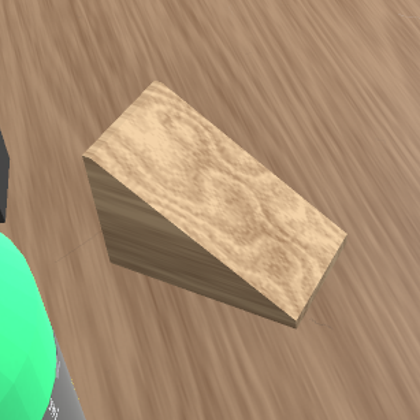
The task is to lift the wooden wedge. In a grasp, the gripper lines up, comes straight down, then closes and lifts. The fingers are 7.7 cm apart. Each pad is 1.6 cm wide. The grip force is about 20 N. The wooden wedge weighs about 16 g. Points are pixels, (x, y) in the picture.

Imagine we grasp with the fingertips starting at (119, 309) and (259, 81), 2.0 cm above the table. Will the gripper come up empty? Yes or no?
No
